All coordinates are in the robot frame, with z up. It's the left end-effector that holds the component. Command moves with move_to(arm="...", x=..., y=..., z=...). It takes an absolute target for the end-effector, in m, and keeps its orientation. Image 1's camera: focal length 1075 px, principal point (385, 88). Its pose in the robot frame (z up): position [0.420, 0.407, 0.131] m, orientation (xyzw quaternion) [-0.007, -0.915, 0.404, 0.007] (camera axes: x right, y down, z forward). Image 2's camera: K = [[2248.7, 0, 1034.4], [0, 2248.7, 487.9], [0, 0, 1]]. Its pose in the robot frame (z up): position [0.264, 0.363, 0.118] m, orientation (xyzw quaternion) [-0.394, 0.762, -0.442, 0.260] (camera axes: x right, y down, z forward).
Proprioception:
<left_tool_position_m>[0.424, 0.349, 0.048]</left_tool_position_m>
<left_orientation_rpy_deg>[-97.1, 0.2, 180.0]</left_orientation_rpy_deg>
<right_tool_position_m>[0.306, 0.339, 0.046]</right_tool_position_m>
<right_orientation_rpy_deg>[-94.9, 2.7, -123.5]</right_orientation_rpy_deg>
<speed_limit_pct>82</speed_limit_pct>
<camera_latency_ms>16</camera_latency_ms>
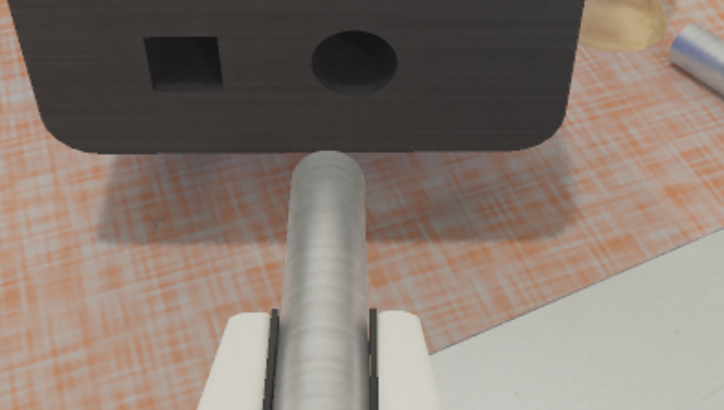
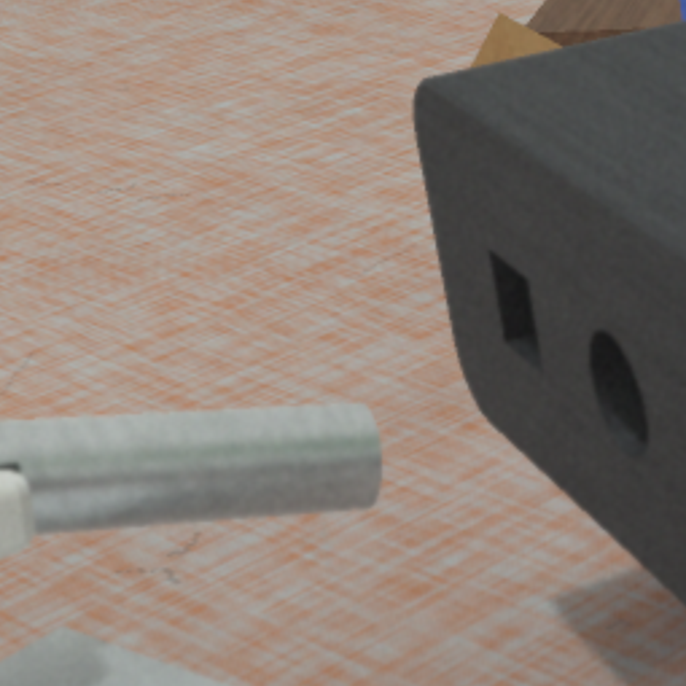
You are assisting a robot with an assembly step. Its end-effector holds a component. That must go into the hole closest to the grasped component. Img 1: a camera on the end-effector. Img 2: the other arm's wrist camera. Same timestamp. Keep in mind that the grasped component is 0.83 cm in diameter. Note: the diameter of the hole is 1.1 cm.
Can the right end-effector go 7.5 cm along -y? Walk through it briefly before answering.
Now at [0.306, 0.339, 0.046]
Move by [0.000, -0.075, 0.000]
x: 0.306 + 0.000 = 0.306
y: 0.339 - 0.075 = 0.264
z: 0.046 + 0.000 = 0.046
Final answer: move_to(arm="right", x=0.306, y=0.264, z=0.046)
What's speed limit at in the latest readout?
82%
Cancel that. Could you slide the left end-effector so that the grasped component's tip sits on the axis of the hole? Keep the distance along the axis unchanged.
move_to(arm="left", x=0.421, y=0.349, z=0.048)
